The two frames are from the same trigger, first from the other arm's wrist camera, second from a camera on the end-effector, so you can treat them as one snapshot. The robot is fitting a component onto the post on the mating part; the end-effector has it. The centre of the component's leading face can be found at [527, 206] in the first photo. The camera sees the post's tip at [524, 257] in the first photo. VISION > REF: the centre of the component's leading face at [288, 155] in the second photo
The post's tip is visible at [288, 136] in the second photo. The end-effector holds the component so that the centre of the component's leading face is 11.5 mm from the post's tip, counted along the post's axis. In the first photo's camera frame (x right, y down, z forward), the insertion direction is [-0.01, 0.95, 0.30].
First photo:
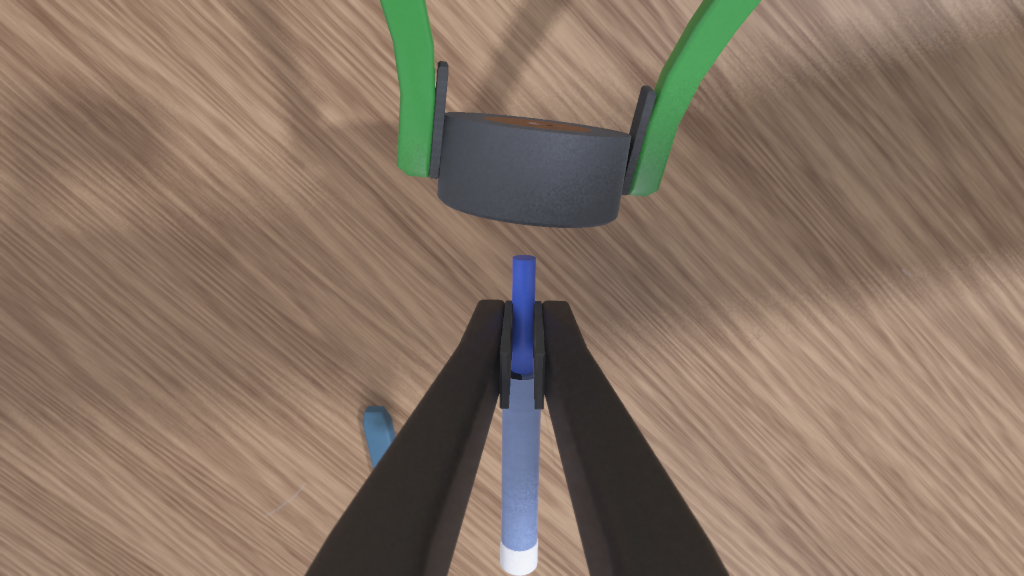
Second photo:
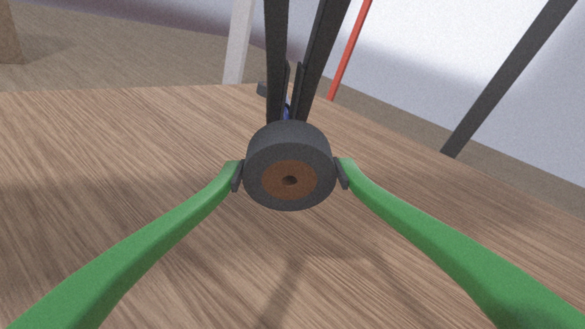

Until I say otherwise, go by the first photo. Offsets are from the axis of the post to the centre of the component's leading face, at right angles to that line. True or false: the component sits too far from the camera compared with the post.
True
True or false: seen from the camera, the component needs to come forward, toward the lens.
True
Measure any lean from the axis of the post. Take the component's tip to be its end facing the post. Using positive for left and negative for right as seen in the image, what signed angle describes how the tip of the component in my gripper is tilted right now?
5.7°
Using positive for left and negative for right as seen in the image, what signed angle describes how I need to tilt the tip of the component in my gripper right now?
-5.7°
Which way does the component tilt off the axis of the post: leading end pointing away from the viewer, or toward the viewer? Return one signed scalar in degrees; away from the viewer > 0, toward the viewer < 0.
0.8
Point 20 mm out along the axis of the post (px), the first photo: [525, 171]
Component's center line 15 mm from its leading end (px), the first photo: [535, 141]
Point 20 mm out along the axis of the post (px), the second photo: [293, 160]
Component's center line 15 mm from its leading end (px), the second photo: [289, 175]
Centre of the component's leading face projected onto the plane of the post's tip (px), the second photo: [286, 142]
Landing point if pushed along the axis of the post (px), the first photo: [526, 253]
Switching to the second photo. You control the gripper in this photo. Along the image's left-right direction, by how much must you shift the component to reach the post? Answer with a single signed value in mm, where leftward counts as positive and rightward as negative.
-1.6 mm
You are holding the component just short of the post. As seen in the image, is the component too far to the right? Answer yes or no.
No
